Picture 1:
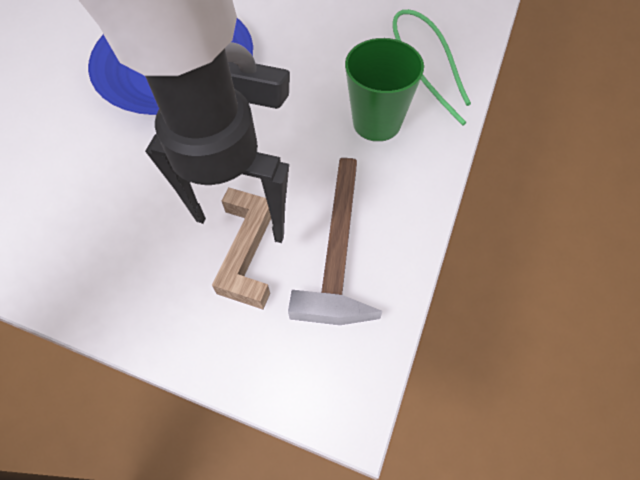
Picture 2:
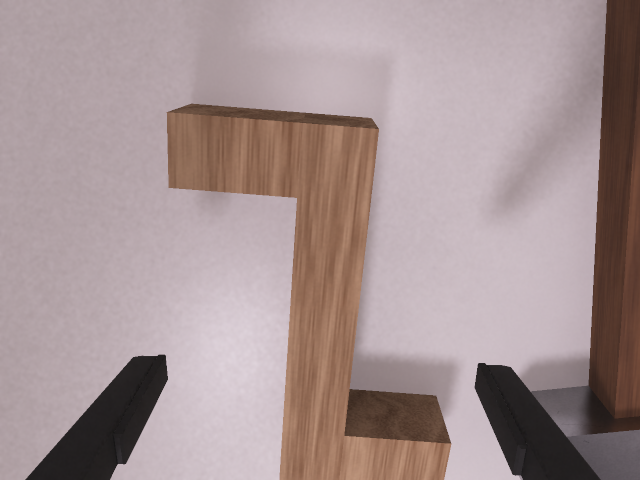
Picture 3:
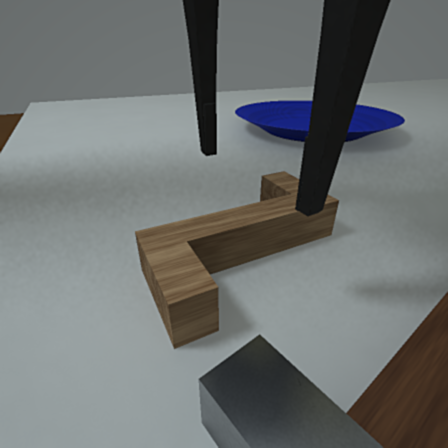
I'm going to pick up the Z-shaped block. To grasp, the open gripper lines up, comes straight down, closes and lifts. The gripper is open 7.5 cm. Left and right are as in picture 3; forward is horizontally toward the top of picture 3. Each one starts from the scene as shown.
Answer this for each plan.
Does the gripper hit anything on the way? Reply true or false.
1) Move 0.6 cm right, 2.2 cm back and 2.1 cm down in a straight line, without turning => false
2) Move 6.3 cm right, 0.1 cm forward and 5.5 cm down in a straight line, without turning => true
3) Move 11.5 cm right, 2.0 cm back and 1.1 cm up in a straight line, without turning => false
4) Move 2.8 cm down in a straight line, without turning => false
